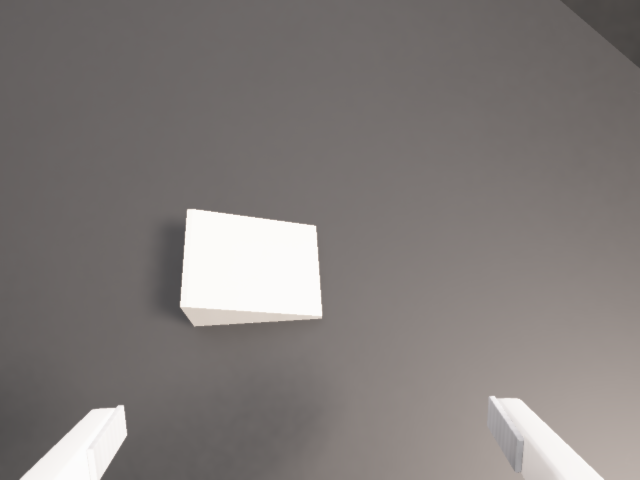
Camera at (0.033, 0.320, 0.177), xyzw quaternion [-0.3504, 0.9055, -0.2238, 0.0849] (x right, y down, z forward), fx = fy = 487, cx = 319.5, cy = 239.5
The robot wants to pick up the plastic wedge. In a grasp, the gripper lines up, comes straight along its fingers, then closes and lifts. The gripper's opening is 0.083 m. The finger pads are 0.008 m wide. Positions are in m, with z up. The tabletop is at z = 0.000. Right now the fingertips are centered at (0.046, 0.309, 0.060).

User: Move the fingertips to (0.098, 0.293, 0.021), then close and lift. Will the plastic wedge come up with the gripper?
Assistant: No.

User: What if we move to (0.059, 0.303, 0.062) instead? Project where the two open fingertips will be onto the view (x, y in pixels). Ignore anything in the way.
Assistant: (111, 358) and (460, 350)

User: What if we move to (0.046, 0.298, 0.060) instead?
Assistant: (164, 382) and (513, 374)

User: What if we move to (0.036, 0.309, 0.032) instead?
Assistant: (184, 461) and (489, 453)
